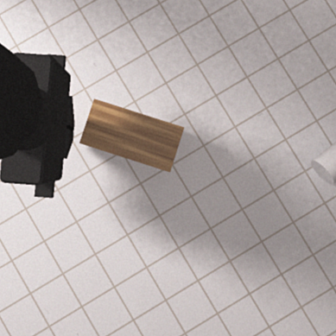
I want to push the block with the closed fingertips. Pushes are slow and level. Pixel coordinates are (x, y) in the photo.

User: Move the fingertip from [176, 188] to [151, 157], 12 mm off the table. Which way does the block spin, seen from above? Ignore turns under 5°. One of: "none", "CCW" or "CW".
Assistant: CCW
